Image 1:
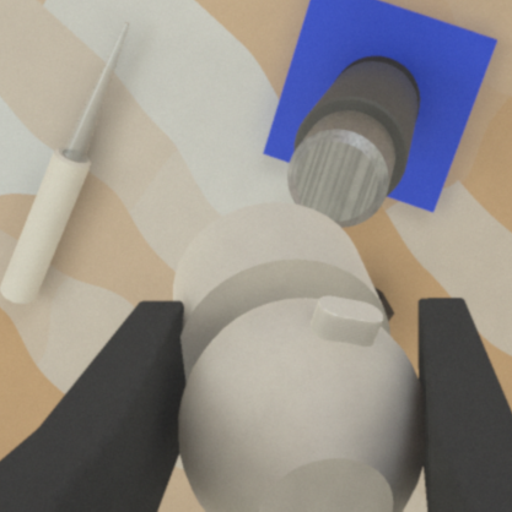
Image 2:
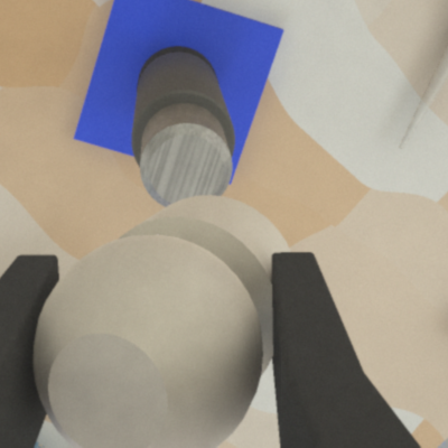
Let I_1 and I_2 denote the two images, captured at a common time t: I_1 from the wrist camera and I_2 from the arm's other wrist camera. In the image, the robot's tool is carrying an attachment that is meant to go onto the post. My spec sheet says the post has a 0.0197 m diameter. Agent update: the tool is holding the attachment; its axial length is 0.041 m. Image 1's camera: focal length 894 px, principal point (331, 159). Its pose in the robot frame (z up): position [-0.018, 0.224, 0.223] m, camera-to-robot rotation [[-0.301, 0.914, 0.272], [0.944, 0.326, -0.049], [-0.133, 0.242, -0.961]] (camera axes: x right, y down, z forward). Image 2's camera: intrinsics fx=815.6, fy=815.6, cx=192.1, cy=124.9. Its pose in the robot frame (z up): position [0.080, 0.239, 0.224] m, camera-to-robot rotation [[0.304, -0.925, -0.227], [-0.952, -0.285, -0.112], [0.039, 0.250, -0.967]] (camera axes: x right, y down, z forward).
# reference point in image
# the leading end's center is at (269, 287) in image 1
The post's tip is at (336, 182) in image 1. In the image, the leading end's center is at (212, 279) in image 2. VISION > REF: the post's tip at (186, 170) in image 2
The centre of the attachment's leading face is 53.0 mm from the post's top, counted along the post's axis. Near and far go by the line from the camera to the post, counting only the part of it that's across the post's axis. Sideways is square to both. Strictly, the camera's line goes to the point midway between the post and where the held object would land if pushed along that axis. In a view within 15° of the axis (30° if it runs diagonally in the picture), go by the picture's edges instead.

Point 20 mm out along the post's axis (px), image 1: (321, 213)
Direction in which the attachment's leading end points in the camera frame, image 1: [-0.19, -0.38, 0.91]
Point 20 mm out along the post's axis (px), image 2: (190, 203)
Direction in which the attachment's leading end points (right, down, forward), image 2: [0.28, -0.10, 0.95]
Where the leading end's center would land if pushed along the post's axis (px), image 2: (196, 170)
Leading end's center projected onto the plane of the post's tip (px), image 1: (325, 181)
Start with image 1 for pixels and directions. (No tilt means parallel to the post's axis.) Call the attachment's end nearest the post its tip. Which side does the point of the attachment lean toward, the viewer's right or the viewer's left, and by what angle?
The viewer's left, 20°
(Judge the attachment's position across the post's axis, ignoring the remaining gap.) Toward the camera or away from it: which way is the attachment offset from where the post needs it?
Away
